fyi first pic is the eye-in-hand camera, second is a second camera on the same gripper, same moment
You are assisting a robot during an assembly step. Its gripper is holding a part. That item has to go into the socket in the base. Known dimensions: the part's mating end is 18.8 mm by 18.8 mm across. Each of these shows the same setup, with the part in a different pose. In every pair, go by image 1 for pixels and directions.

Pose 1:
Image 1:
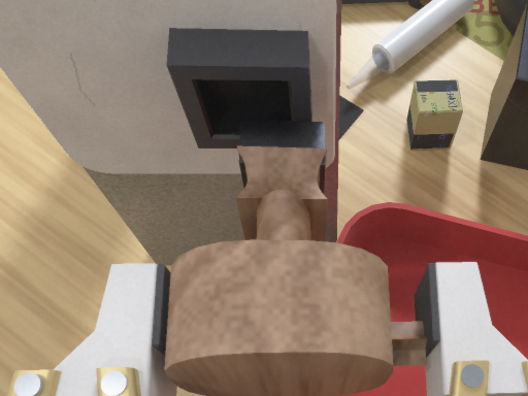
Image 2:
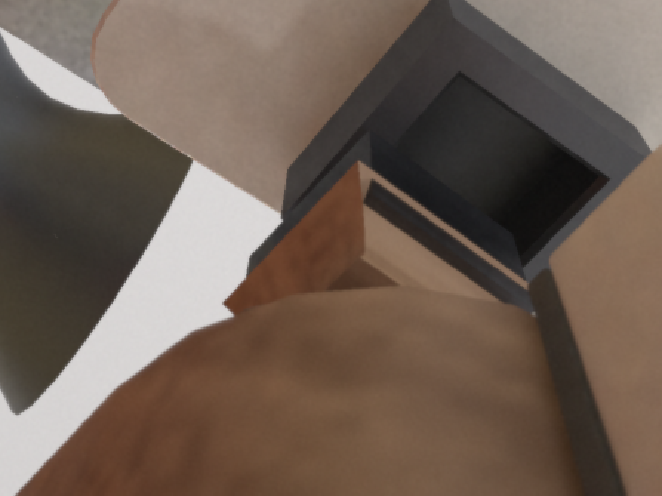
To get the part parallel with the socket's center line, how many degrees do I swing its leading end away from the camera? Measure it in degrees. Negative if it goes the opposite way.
0
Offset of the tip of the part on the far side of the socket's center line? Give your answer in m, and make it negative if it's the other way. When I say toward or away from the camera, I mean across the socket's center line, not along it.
0.0055
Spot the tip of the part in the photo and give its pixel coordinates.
(284, 143)
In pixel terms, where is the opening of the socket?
(248, 111)

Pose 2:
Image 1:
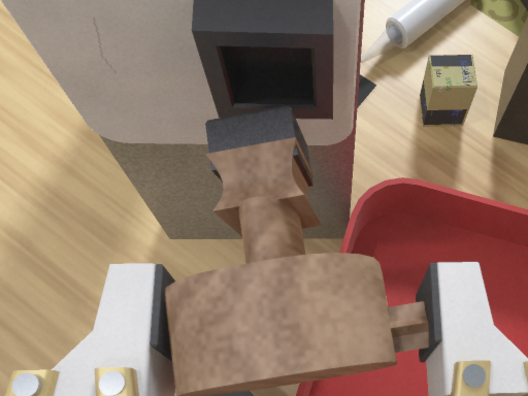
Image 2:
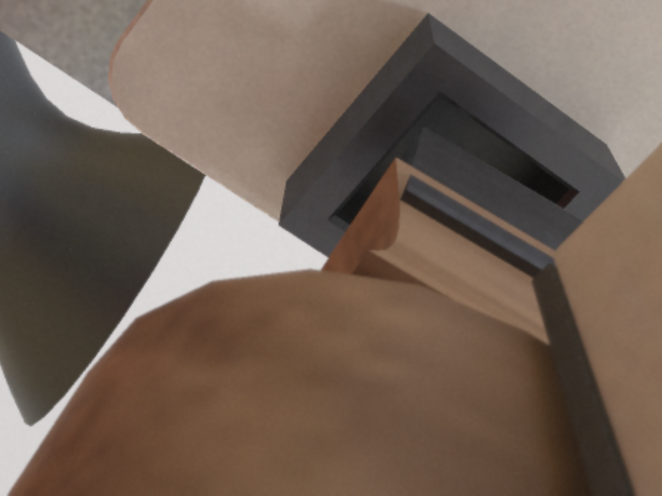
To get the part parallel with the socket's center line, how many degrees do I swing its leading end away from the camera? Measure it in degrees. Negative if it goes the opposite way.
7
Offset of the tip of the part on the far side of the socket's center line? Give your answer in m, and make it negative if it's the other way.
0.0033
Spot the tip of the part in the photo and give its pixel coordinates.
(259, 131)
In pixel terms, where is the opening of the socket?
(270, 80)

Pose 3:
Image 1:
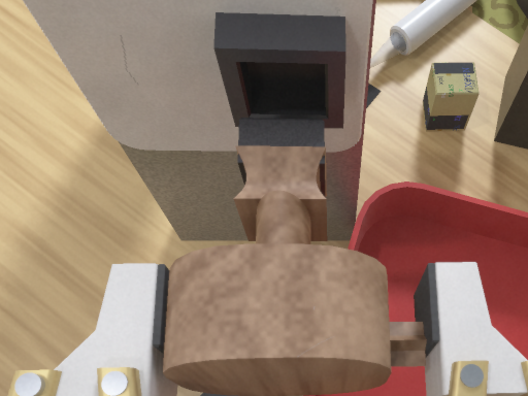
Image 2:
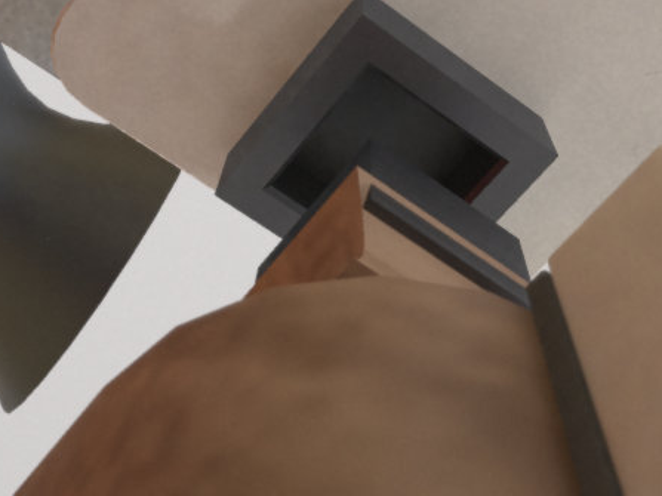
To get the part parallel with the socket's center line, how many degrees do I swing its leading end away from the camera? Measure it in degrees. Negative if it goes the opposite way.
0
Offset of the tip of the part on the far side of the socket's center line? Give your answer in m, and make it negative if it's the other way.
0.0000
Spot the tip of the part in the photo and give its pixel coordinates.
(285, 141)
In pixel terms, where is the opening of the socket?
(285, 92)

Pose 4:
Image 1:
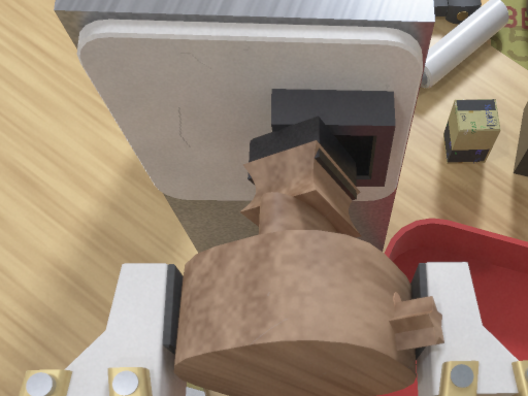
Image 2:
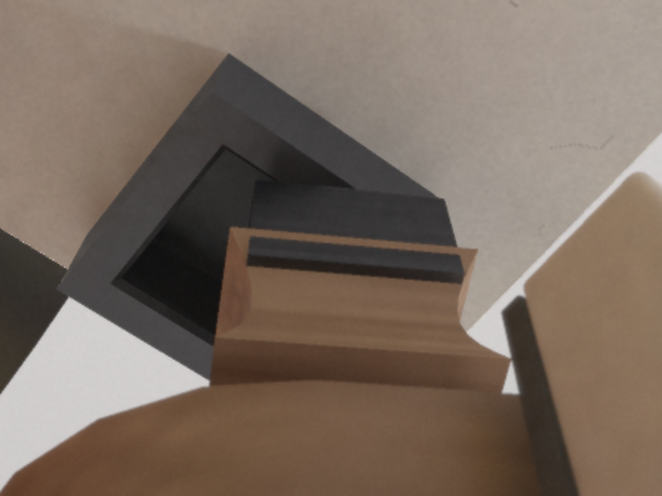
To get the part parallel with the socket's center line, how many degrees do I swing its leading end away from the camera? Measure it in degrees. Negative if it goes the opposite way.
-5
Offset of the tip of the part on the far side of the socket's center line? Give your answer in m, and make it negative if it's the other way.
-0.0062
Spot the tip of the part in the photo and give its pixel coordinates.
(304, 149)
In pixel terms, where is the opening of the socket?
(333, 158)

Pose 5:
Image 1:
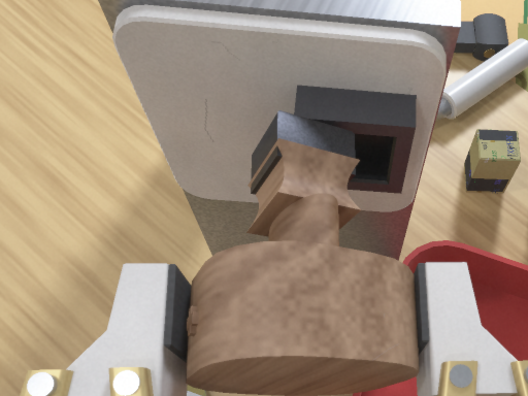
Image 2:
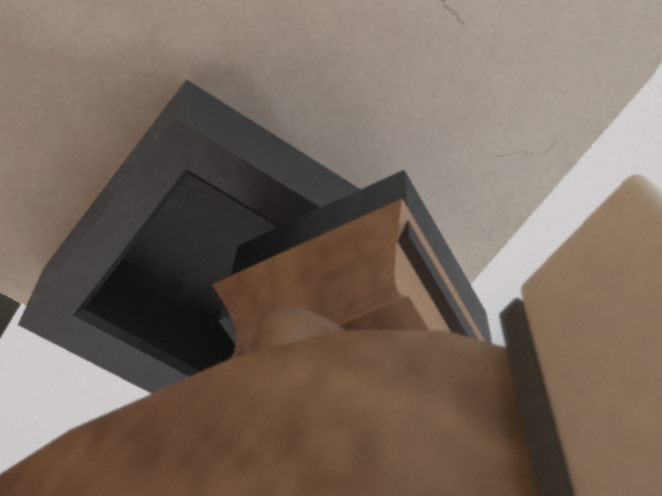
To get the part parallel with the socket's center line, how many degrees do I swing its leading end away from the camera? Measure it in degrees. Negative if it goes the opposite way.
4
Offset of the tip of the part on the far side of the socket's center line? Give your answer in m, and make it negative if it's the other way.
-0.0098
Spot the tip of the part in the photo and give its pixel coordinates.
(301, 141)
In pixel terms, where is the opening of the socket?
(352, 159)

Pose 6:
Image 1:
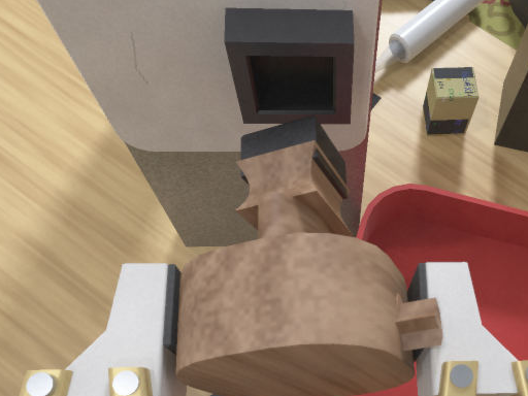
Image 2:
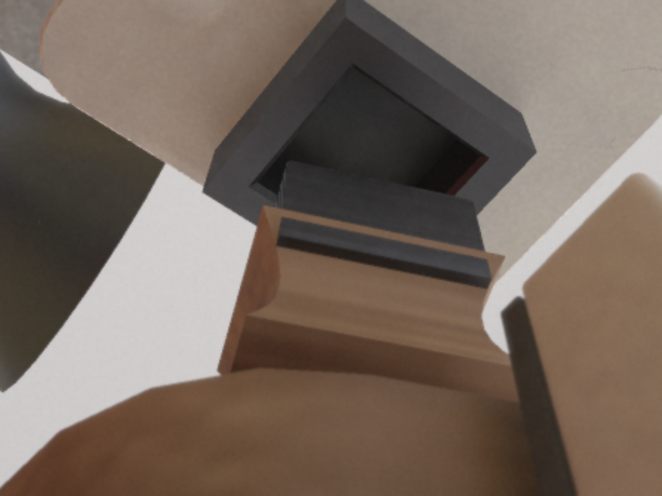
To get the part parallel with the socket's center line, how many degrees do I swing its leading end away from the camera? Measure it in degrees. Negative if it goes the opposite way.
-2
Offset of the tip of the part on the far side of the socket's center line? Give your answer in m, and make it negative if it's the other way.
0.0018
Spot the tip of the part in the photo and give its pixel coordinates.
(295, 147)
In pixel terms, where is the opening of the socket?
(294, 87)
